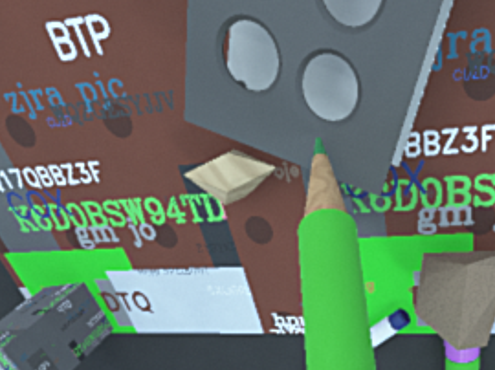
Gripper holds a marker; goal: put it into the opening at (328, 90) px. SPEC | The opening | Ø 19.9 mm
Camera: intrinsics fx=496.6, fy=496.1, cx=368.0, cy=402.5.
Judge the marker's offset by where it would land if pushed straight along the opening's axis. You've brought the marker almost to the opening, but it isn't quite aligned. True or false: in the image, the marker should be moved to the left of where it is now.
False
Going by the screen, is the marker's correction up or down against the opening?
The correction is up on the screen.
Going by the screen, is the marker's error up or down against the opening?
The error is down on the screen.
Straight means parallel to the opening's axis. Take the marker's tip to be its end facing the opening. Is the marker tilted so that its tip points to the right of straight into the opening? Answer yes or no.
no
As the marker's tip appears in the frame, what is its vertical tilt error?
Tip tilted up
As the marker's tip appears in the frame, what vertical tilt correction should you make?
Tip tilted down
